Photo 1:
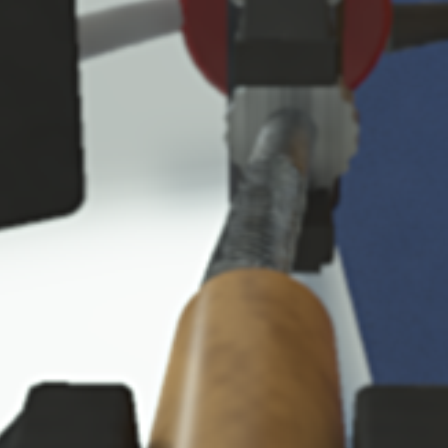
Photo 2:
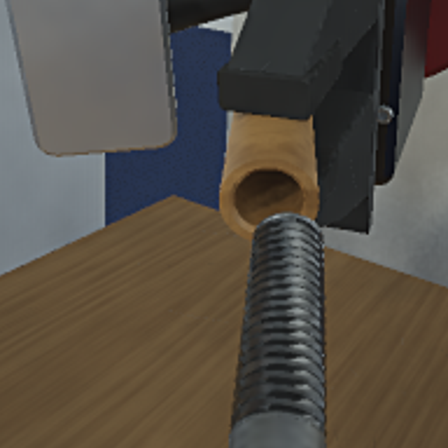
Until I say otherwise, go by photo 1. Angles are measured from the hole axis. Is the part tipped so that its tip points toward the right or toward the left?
Its tip points toward the left.
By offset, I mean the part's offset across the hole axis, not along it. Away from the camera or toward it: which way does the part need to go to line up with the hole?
toward
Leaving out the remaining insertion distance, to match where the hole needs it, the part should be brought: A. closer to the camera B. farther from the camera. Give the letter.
A
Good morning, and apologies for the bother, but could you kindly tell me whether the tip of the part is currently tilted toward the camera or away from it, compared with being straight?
Away
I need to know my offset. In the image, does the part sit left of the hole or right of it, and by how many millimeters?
Left of it, 1.9 mm
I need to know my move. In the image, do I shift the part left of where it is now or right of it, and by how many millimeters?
Right of it, 1.9 mm
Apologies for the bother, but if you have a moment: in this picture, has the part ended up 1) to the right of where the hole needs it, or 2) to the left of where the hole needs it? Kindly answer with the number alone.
2
